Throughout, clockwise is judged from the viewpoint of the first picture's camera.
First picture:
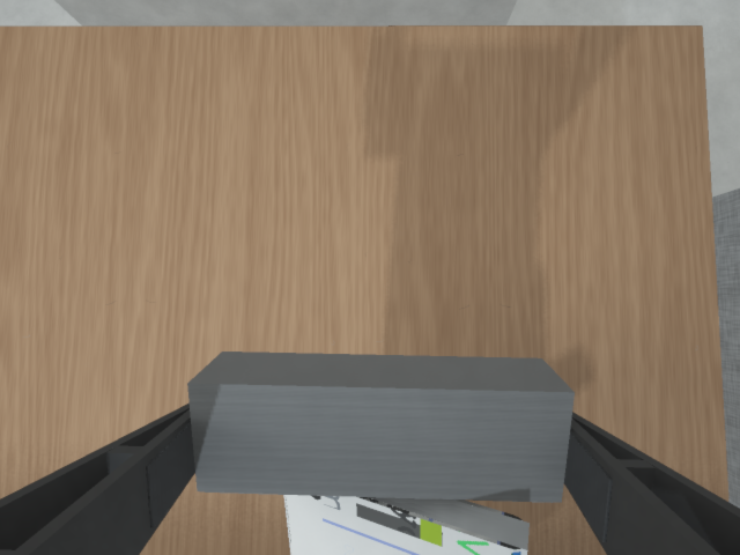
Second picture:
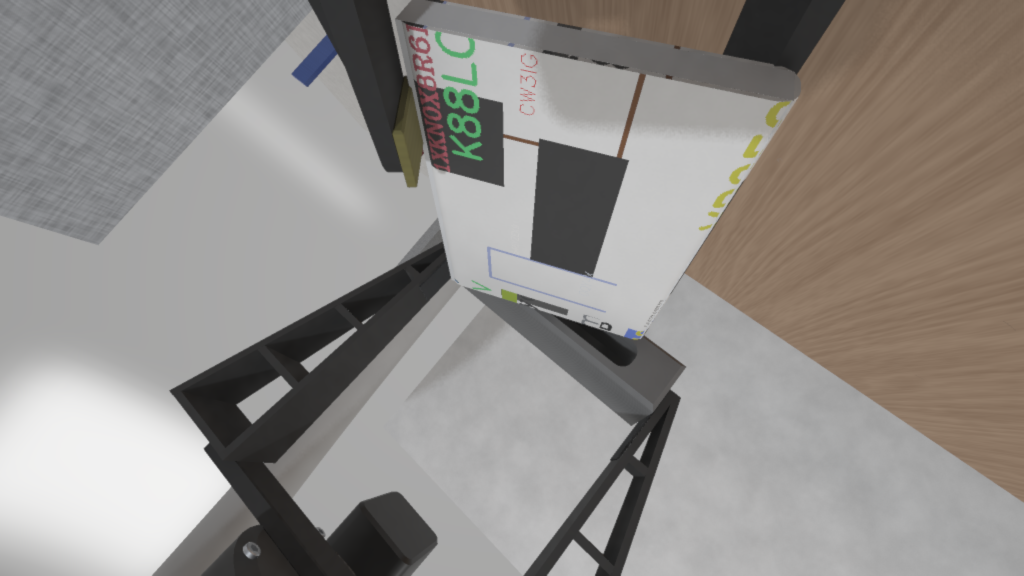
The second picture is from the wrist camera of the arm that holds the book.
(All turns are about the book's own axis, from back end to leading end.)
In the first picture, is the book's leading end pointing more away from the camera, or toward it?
Toward
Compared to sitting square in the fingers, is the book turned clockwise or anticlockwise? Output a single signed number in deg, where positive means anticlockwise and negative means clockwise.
20
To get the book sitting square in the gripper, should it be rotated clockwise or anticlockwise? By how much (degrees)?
Clockwise, 20°
